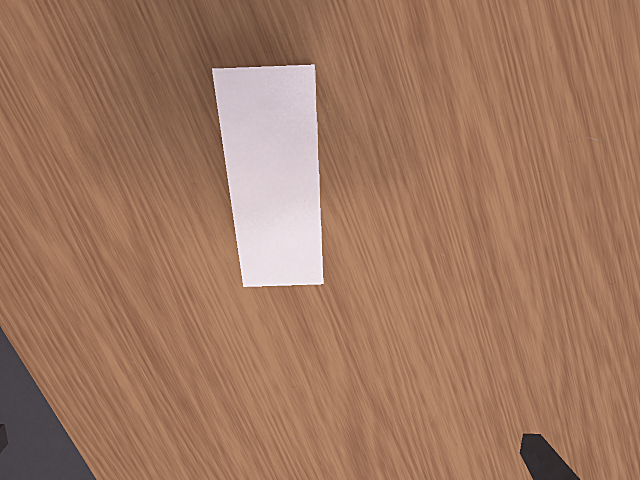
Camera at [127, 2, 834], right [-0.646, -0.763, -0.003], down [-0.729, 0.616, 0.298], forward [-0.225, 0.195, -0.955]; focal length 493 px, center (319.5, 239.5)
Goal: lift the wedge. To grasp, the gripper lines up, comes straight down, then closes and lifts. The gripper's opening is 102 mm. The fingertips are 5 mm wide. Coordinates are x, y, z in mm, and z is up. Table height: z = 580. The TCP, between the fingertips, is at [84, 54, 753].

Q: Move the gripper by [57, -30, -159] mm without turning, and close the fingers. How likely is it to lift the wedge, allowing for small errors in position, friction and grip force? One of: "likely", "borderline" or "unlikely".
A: likely

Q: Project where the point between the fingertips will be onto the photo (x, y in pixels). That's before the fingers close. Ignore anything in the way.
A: [268, 94]

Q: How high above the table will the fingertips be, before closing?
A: 14 mm

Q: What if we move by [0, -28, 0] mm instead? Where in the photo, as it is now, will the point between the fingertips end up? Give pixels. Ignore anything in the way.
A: [374, 358]

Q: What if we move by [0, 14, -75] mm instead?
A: [259, 312]
